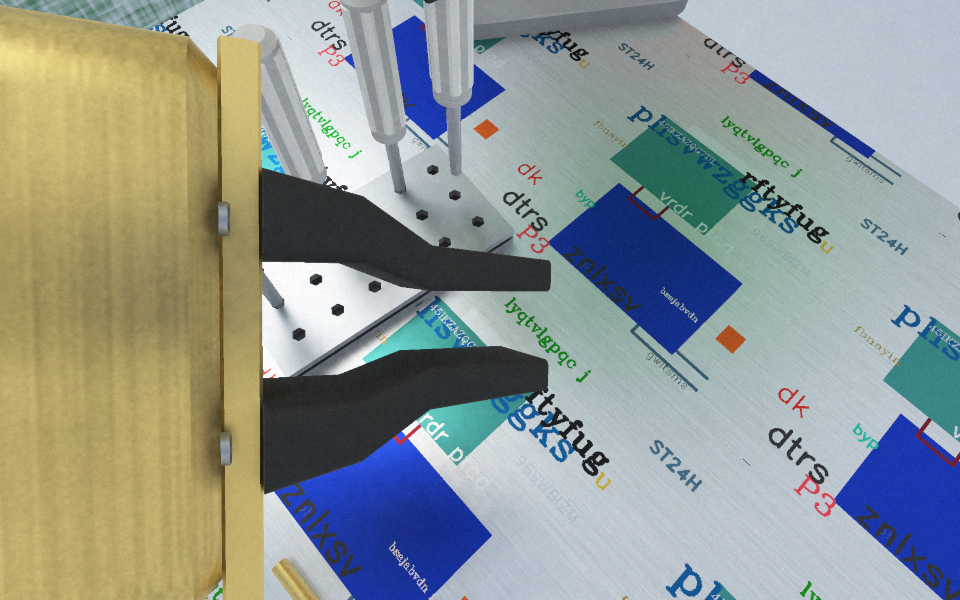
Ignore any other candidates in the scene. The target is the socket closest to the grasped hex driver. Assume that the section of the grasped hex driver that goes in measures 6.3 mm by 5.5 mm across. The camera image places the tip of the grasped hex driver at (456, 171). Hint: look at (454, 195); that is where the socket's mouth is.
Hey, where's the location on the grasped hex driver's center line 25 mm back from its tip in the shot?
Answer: (454, 138)

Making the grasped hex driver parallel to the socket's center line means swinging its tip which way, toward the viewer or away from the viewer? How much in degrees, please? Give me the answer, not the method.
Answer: 0°

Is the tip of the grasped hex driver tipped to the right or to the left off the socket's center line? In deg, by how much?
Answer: 0°

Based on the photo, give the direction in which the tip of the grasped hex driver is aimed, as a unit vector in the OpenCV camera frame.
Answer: [-0.02, 0.41, 0.91]

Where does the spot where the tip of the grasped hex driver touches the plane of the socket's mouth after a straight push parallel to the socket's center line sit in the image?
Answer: (457, 196)

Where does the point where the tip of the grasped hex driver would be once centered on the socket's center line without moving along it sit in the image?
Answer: (453, 170)

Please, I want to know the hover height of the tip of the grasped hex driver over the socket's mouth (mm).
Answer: 21.6 mm

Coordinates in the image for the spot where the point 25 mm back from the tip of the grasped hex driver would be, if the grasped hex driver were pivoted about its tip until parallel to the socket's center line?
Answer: (454, 138)

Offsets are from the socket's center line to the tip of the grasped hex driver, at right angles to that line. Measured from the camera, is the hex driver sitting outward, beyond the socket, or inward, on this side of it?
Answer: Inward

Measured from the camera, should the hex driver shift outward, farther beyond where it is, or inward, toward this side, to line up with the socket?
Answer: Outward

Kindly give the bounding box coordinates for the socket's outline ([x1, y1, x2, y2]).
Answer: [448, 190, 460, 200]
